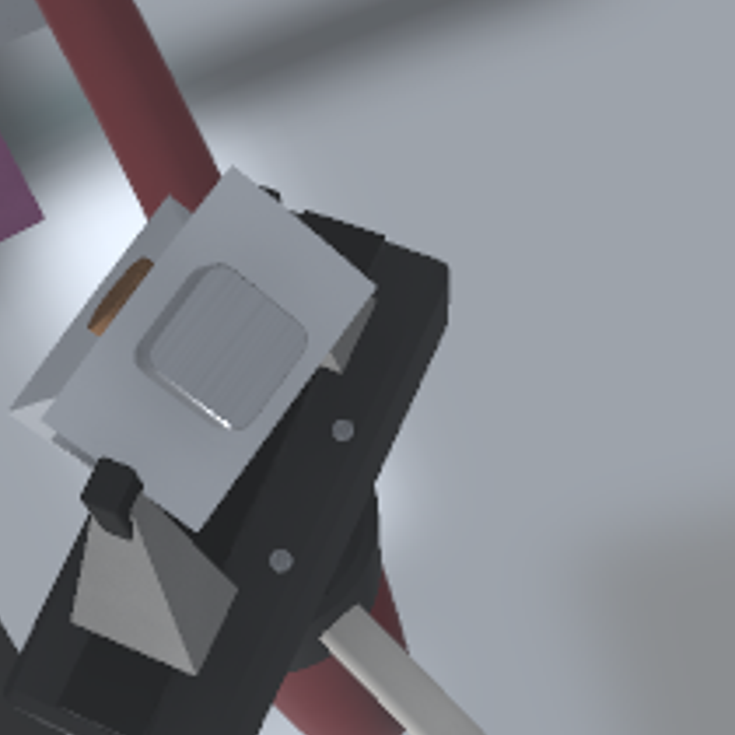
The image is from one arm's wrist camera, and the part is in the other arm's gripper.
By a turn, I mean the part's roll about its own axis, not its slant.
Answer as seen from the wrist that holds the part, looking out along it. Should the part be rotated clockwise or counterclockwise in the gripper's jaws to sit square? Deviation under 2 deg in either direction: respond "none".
Clockwise
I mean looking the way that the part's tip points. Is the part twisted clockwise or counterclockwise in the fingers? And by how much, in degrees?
Counterclockwise, 6 deg
